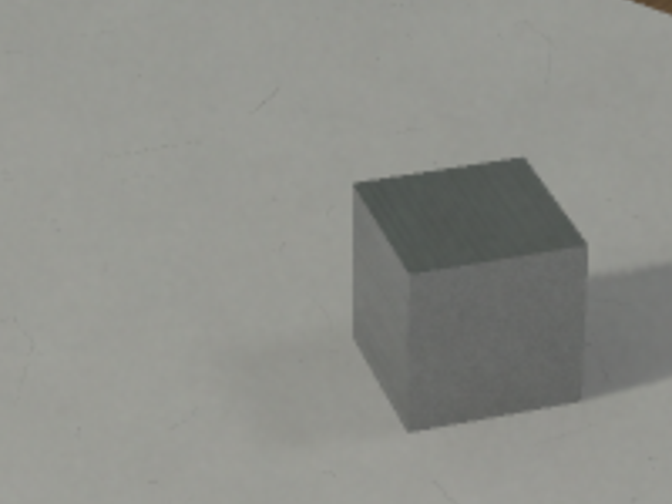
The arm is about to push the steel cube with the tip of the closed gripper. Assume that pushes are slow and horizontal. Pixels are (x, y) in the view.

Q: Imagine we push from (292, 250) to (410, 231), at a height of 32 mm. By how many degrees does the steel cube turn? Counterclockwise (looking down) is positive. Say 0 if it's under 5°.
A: -25
